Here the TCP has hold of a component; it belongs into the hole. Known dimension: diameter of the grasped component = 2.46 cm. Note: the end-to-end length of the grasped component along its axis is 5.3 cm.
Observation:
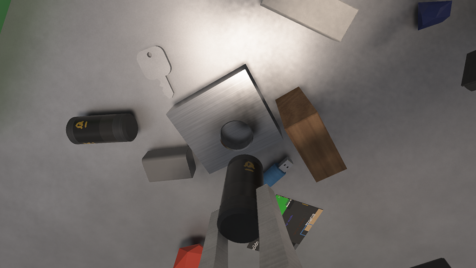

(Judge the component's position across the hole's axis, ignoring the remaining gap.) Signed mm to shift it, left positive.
8.4 mm
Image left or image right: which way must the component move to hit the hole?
Image left
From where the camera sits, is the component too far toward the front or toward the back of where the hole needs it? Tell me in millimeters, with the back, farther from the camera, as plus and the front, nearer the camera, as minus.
+6.6 mm
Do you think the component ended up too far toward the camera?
No
